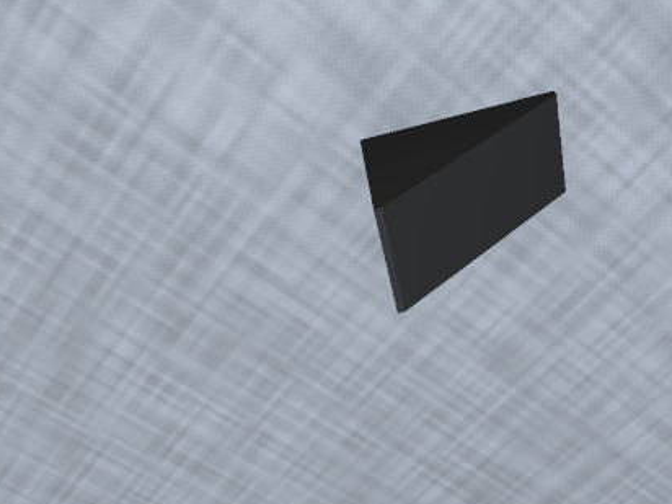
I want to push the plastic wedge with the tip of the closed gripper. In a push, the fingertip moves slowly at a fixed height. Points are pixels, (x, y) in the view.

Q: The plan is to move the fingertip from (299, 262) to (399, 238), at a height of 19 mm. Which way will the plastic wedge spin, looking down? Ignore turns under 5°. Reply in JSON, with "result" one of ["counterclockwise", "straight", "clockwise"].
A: {"result": "counterclockwise"}

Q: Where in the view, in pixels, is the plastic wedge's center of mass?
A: (444, 193)

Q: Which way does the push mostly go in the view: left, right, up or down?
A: right
